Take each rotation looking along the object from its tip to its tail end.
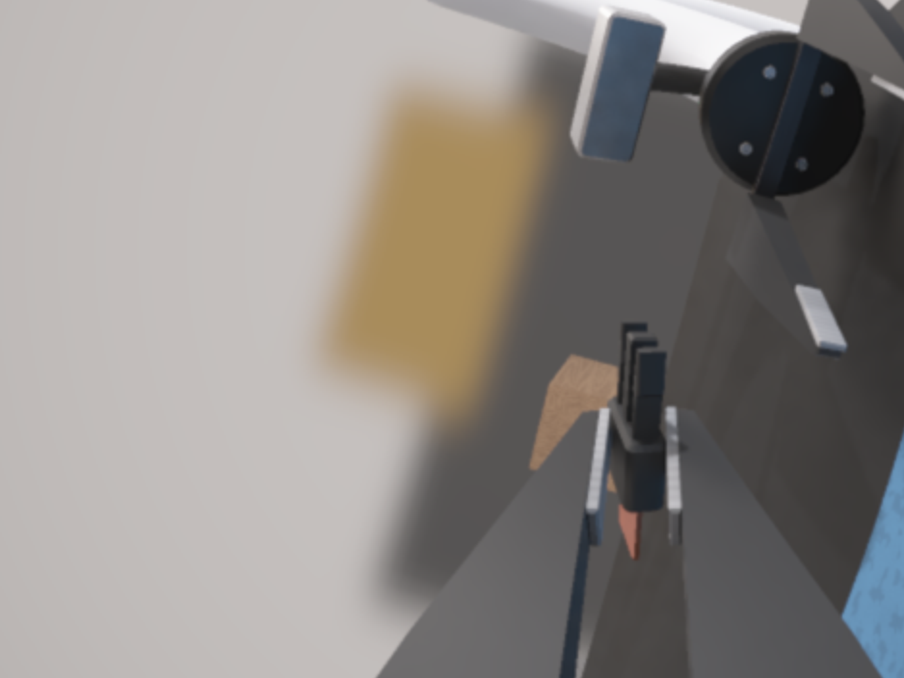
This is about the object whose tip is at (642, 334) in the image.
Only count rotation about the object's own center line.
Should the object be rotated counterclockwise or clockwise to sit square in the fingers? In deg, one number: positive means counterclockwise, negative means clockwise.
-14
